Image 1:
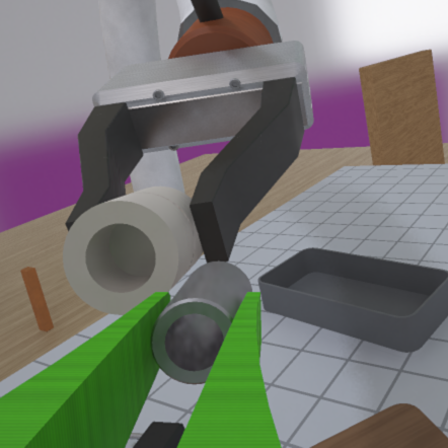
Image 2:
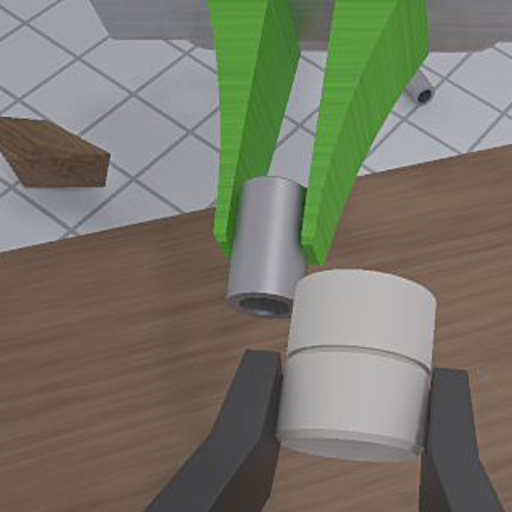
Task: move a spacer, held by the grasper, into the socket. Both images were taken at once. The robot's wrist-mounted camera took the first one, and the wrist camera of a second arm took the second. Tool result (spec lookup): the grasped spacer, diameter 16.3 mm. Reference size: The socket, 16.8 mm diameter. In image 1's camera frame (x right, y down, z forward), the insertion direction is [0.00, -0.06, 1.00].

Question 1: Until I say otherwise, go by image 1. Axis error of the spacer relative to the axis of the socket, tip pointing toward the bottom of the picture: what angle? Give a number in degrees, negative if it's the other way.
1

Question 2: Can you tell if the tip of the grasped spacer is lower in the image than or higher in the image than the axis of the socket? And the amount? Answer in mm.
8.7 mm lower

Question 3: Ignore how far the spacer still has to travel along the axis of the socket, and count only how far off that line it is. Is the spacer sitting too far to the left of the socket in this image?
No

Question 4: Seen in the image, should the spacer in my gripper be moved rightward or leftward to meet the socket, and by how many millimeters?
Leftward, 23.3 mm

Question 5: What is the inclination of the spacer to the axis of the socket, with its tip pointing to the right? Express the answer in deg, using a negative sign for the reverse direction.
-3

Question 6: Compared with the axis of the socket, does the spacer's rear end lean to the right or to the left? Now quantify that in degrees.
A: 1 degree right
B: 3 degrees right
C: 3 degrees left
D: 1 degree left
B
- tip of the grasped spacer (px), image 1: (218, 295)
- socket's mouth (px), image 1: (120, 258)
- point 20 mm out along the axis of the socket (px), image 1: (79, 284)
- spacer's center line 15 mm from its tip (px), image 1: (206, 318)
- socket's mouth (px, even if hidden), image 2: (366, 298)
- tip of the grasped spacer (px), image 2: (265, 306)
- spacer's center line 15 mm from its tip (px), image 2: (271, 242)
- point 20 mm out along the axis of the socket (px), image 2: (376, 208)
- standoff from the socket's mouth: 0.5 mm
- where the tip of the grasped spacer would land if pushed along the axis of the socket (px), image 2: (265, 308)
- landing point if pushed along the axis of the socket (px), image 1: (218, 294)
